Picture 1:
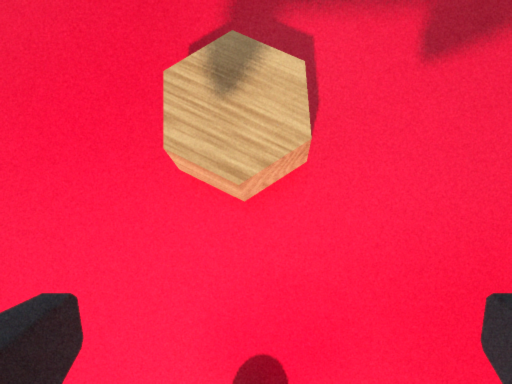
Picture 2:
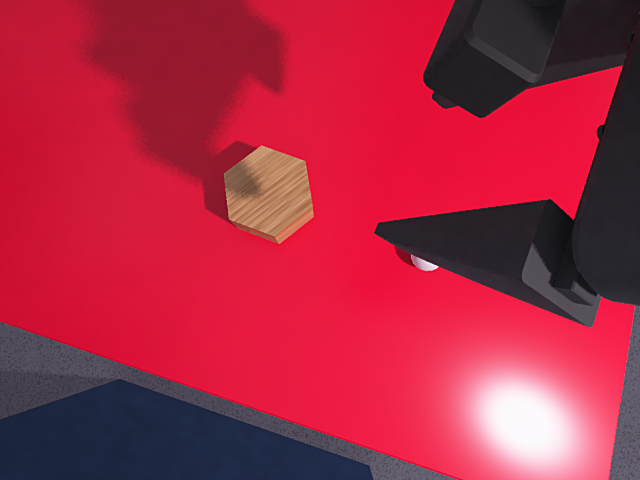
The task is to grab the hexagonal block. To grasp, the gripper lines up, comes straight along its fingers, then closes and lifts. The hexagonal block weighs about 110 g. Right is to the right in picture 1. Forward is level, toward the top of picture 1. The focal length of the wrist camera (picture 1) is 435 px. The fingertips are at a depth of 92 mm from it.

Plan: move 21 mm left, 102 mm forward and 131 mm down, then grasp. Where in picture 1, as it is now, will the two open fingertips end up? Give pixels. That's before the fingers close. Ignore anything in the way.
[162, 119] and [313, 116]

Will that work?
Yes

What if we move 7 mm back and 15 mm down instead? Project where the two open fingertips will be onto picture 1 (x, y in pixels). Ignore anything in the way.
[104, 343] and [458, 345]

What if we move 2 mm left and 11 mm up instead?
[47, 320] and [499, 321]

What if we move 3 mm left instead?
[65, 318] and [466, 319]

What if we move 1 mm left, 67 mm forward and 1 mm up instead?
[99, 39] and [443, 29]

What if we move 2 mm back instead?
[79, 328] and [484, 330]

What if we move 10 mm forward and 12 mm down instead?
[106, 274] and [454, 273]

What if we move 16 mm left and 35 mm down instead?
[80, 312] and [371, 313]
